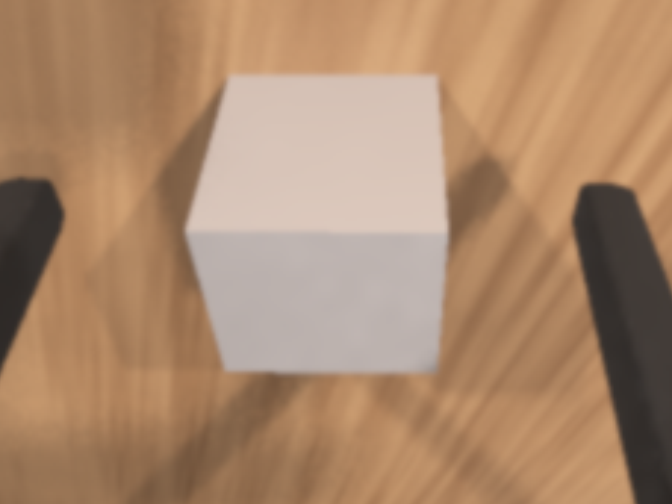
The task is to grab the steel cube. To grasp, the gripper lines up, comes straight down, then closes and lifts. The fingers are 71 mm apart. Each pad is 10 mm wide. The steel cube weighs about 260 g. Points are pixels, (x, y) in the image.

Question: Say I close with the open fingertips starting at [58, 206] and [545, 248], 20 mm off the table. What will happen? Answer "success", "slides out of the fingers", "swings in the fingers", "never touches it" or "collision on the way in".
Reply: success
